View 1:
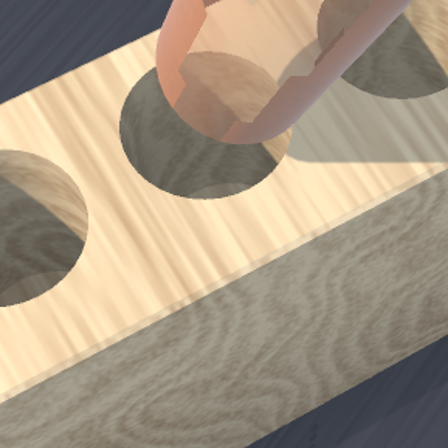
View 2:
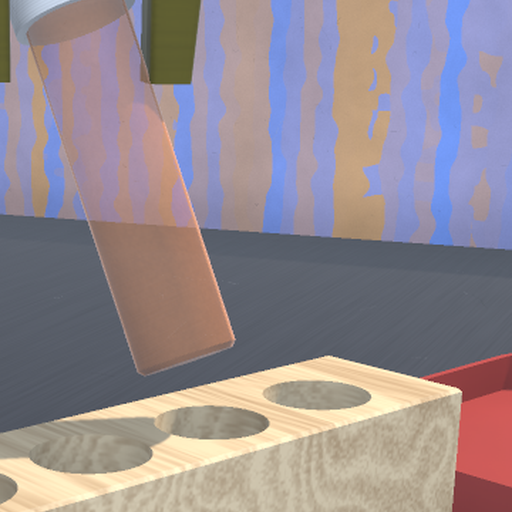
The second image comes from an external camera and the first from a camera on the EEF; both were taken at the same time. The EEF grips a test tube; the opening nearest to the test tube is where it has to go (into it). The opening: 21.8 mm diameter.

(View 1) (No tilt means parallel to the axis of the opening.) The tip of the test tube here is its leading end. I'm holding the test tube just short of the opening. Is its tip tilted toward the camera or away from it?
Away from the camera.
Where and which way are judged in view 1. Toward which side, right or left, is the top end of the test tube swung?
right
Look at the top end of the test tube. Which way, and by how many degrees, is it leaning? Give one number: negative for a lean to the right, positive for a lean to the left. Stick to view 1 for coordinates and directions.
-11.8°
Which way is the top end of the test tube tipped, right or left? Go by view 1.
It's tipped right.
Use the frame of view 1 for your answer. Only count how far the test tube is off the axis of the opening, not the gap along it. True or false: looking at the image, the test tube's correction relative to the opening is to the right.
False
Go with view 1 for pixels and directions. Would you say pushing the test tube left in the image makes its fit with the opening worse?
No
